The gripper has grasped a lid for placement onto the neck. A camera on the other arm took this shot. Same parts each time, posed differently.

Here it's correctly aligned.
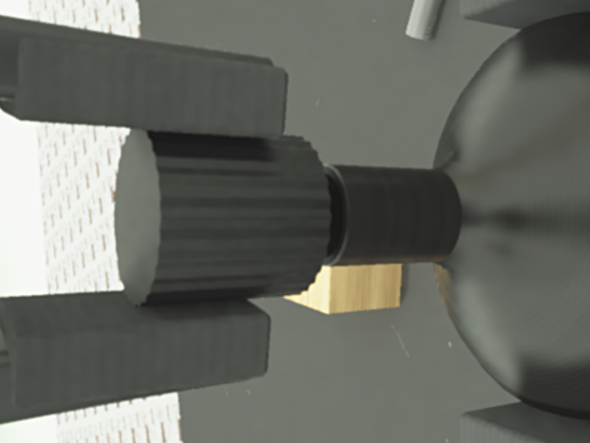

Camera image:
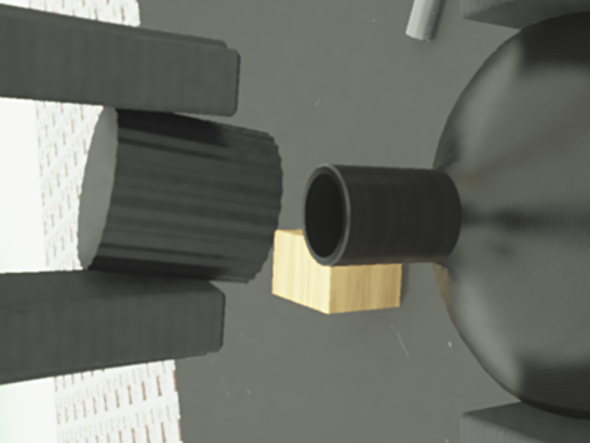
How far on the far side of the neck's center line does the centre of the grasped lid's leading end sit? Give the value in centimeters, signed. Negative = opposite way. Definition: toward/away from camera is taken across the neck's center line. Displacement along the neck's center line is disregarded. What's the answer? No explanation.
0.66
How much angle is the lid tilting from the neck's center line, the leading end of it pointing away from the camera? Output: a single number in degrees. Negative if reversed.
-2

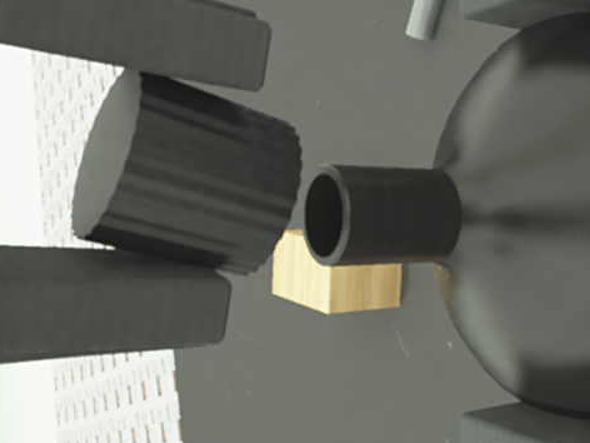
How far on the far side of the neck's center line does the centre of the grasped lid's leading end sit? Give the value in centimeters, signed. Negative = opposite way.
0.19
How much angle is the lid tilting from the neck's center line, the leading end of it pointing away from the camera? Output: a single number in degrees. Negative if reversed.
2

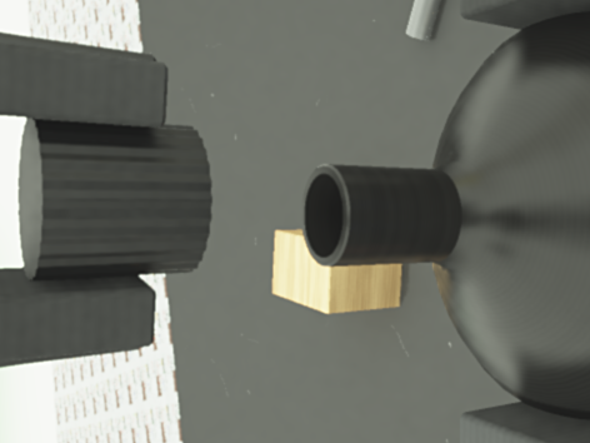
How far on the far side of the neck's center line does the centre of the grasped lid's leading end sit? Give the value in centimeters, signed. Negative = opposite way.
1.49
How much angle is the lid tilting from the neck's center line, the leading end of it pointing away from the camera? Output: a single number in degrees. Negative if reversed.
0

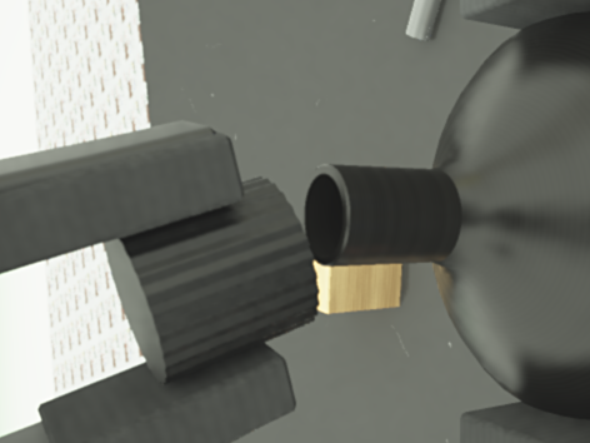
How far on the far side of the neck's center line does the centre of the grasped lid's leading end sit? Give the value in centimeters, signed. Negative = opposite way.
0.34
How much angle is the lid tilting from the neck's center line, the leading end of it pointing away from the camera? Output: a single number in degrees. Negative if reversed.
-4

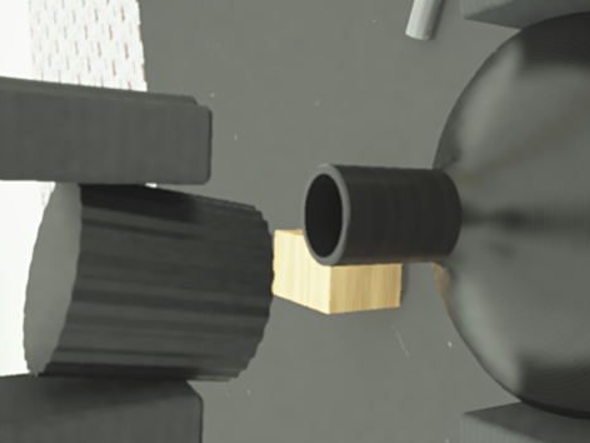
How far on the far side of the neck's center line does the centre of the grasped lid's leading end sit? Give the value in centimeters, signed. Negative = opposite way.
-0.38
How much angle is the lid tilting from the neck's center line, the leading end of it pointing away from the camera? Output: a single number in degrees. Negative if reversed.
3

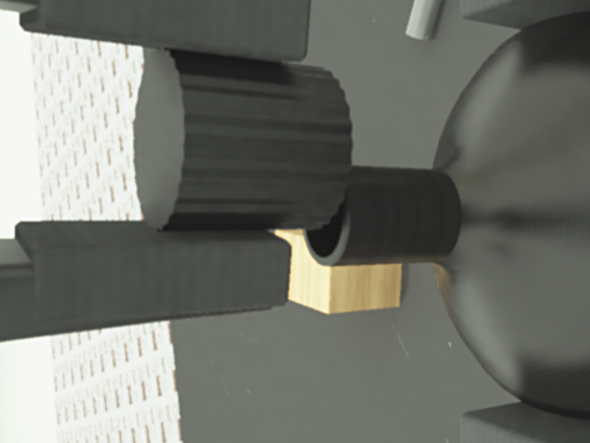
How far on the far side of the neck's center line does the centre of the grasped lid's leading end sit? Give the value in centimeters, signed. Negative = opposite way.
-0.17
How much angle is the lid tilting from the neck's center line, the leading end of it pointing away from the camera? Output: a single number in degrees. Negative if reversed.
0

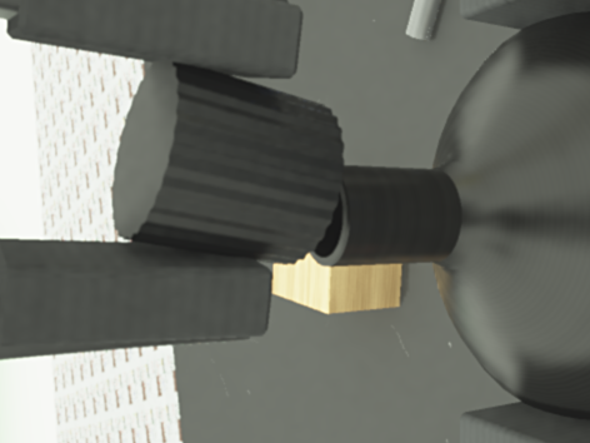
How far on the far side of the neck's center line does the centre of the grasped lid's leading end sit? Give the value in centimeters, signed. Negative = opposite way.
-0.27
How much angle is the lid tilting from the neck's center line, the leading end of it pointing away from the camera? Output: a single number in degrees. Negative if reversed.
2
